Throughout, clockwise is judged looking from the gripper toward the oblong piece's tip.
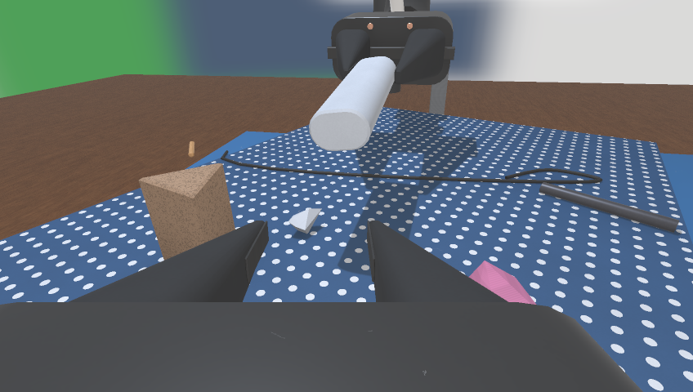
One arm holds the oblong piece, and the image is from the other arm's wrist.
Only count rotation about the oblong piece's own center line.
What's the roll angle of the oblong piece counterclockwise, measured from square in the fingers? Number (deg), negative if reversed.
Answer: -8
